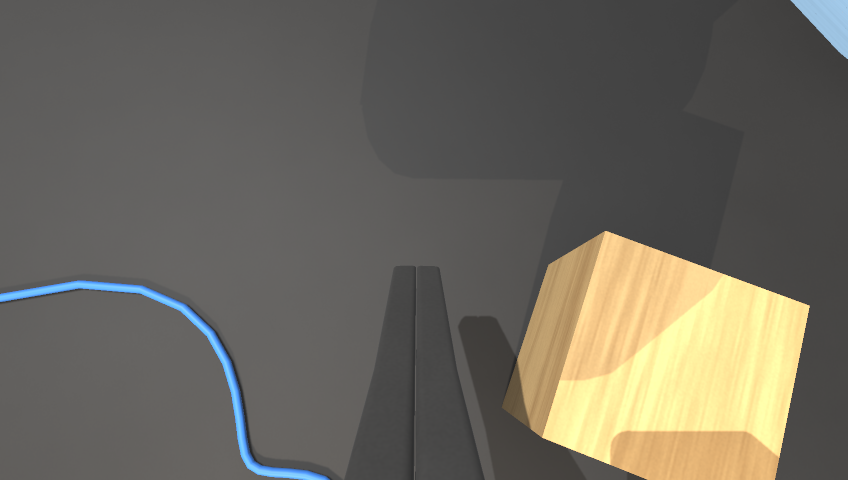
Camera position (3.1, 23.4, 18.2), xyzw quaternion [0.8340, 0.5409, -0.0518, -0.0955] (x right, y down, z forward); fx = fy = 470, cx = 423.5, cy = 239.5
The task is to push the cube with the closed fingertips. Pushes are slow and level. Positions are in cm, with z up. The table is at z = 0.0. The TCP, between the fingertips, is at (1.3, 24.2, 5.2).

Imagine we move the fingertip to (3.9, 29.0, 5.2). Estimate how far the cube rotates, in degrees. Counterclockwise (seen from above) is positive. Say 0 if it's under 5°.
-13

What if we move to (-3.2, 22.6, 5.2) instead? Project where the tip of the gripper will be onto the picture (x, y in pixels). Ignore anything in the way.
(305, 154)

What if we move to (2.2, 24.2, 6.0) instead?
(431, 300)

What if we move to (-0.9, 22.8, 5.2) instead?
(340, 222)

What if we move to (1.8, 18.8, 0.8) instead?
(284, 365)

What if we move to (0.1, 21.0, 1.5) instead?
(319, 293)
